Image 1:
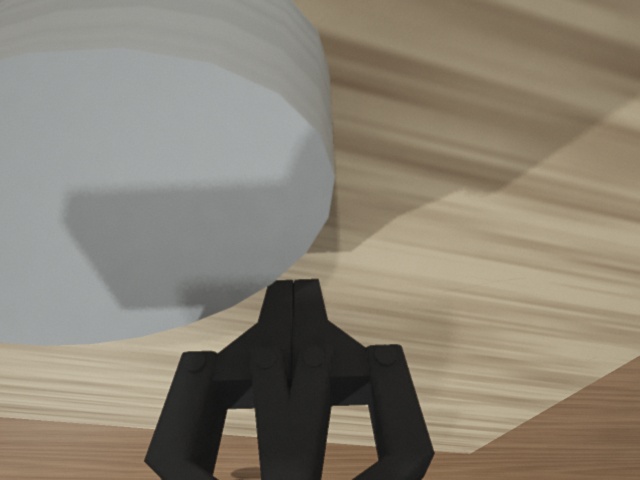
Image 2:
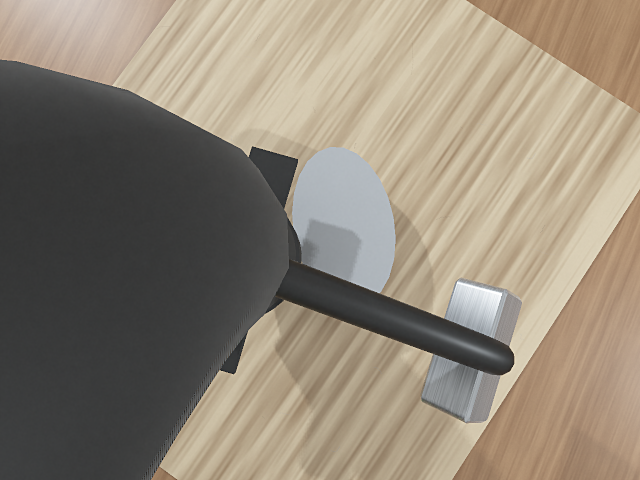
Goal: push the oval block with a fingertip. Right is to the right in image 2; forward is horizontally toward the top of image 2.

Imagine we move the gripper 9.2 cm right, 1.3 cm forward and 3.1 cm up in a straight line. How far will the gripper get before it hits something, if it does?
About 1.5 cm
